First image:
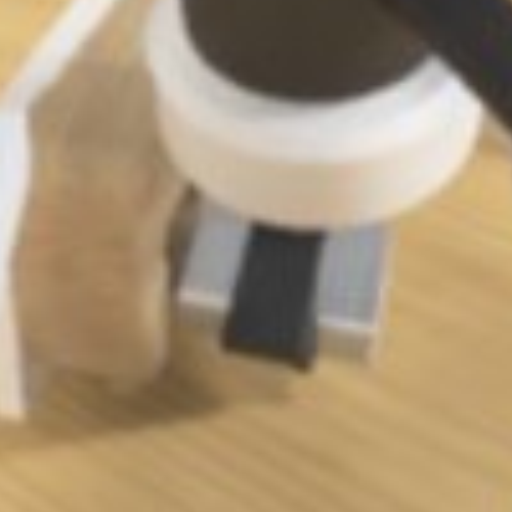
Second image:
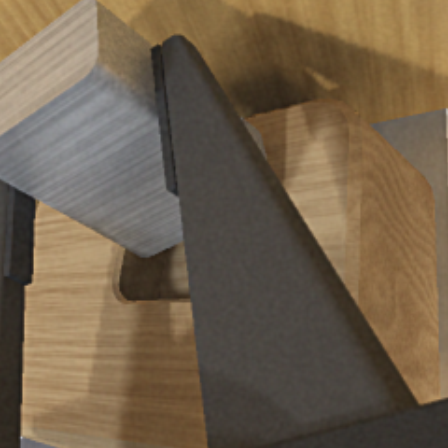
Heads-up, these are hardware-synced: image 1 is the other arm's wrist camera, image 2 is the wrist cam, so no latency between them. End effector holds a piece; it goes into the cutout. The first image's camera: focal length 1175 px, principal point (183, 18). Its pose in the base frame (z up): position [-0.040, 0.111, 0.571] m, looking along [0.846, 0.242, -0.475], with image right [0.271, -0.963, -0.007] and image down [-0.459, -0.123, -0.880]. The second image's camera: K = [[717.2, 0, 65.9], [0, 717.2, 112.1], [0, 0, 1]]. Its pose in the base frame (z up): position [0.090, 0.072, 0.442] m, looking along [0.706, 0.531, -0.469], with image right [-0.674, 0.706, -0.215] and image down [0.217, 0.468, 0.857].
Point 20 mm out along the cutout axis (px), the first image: (268, 235)
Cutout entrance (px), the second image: (186, 244)
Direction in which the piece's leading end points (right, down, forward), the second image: [0.71, 0.47, 0.53]
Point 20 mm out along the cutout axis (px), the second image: (116, 202)
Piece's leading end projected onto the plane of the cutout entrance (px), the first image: (183, 258)
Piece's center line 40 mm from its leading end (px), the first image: (364, 290)
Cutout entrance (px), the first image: (186, 221)
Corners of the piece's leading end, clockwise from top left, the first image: (210, 187), (215, 227), (184, 336), (177, 298)
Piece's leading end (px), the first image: (197, 260)
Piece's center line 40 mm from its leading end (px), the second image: (43, 91)
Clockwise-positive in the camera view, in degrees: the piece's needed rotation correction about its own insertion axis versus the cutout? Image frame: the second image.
17.7°
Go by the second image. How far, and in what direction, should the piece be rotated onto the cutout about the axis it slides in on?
17.7 degrees clockwise
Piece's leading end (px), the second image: (196, 193)
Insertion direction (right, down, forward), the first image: [-0.96, -0.12, 0.24]
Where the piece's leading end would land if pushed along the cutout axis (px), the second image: (207, 201)
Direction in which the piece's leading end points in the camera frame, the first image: [-0.96, -0.12, 0.24]
